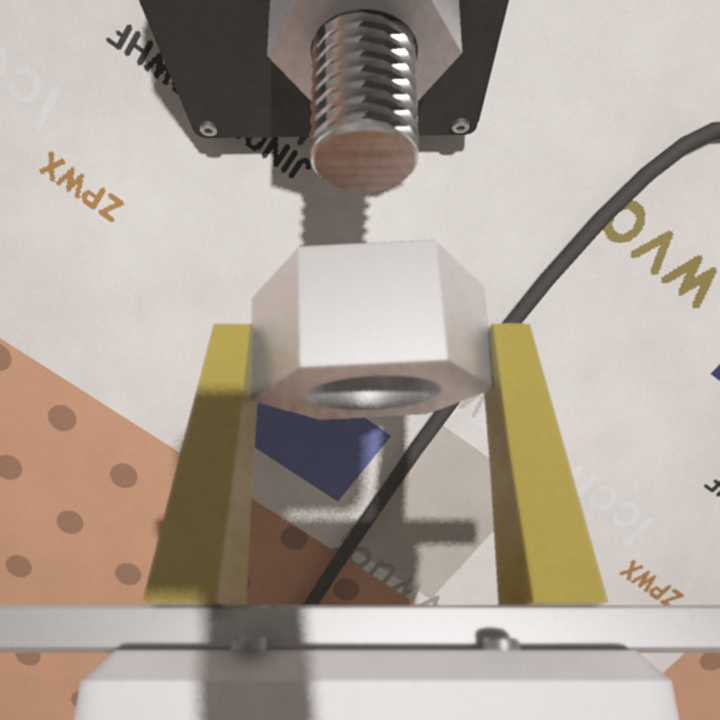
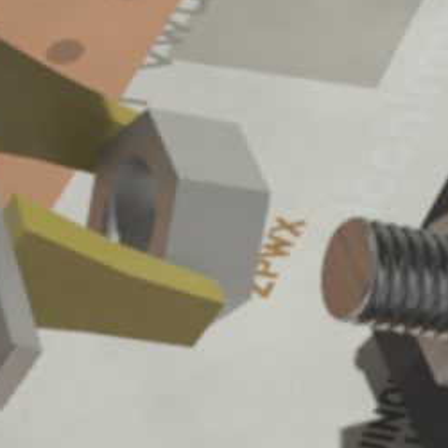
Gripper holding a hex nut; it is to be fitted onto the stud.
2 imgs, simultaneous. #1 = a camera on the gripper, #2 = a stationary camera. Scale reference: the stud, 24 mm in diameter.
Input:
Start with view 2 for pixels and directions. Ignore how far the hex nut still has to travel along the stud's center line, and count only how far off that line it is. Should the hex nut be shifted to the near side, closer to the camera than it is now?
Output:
No
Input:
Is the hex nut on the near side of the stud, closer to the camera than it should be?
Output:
Yes
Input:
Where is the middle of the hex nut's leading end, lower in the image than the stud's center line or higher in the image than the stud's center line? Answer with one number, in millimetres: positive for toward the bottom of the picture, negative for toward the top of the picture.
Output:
-3.7
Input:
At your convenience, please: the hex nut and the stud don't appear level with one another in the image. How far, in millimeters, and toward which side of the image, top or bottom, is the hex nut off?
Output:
Toward the top, 3.7 mm
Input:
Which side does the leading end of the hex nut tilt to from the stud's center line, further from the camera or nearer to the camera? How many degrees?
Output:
further, 2 deg
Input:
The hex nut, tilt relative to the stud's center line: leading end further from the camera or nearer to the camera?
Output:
further
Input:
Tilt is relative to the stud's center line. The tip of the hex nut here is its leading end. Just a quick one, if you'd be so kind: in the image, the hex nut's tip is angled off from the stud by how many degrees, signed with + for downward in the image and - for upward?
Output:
-2°
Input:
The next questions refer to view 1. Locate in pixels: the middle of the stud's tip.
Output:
(364, 163)
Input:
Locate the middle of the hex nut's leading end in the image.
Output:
(367, 290)
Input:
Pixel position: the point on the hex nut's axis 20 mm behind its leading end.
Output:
(373, 392)
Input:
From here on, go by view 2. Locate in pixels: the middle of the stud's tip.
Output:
(344, 269)
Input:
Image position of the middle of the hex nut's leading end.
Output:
(219, 229)
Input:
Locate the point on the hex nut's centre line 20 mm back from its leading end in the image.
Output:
(130, 216)
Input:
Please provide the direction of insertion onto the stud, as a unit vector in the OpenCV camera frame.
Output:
[0.79, 0.10, 0.61]
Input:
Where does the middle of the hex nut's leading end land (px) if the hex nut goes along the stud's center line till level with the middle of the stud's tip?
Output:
(355, 253)
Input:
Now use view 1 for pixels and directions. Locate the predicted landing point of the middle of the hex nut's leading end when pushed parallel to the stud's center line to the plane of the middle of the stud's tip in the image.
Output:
(367, 148)
